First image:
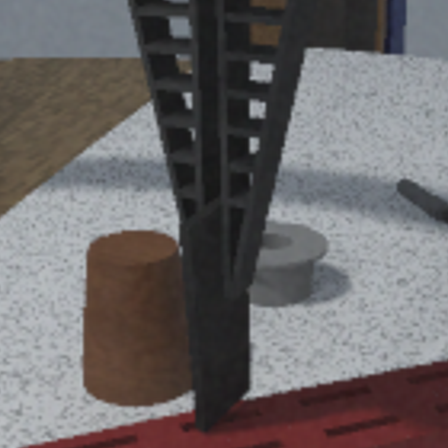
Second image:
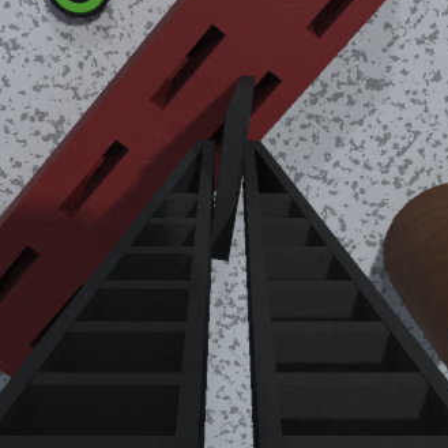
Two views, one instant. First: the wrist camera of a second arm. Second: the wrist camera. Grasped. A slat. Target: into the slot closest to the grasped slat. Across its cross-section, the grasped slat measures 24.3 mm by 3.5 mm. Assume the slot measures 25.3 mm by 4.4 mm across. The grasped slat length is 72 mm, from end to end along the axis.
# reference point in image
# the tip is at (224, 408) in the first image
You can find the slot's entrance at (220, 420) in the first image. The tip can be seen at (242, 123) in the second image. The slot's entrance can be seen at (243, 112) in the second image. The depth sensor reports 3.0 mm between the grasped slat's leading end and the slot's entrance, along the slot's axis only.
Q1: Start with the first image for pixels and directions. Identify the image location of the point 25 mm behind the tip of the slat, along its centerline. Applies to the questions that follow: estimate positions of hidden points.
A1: (220, 345)
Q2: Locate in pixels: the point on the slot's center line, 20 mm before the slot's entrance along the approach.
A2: (220, 363)
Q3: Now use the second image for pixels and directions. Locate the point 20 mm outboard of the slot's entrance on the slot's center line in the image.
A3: (244, 138)
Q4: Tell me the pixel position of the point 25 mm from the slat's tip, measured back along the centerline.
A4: (238, 140)
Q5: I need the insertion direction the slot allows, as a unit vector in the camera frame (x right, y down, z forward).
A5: [0.00, -0.29, 0.96]
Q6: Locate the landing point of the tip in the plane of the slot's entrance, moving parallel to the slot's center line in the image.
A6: (242, 119)
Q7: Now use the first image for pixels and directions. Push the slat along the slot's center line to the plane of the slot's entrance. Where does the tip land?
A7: (224, 417)
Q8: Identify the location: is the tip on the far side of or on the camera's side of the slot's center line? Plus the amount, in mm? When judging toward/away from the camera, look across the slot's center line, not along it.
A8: 1.6 mm to the far side
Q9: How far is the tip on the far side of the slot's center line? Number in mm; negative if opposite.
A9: 1.6
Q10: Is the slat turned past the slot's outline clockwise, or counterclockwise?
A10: counterclockwise
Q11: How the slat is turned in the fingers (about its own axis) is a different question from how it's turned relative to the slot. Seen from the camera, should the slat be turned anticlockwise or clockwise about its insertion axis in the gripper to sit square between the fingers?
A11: Anticlockwise
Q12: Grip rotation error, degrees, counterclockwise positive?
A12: -7.0°
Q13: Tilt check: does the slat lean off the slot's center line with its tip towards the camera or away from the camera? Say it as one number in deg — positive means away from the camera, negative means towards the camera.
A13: 10.1
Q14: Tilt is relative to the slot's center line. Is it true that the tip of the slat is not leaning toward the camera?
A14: Yes
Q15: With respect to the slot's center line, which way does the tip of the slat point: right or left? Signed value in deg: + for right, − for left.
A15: 2.2
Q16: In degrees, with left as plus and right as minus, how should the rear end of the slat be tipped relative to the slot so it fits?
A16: -2.2°
